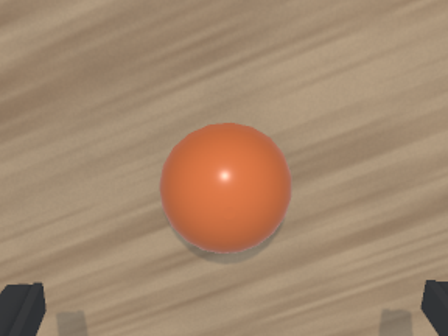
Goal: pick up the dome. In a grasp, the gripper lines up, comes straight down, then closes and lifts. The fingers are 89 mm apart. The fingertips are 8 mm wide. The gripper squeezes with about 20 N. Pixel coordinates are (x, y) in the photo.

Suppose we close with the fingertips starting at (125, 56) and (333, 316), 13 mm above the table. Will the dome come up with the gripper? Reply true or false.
false
